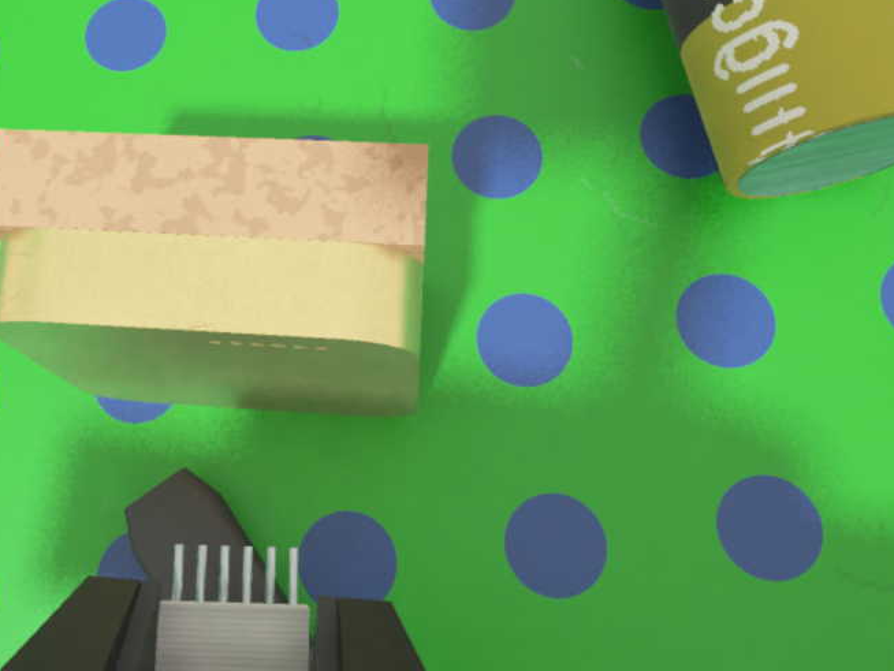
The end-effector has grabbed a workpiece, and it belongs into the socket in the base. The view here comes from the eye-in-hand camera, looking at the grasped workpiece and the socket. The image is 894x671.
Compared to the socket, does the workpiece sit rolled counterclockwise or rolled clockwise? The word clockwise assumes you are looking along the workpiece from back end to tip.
Clockwise
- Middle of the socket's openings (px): (267, 345)
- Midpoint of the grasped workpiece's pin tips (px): (237, 546)
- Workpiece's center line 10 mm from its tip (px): (233, 643)
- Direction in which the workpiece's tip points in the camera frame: [0.03, -0.94, 0.35]
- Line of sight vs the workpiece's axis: 87 degrees
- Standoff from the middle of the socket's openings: 22.7 mm
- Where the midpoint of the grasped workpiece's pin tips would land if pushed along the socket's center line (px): (254, 344)
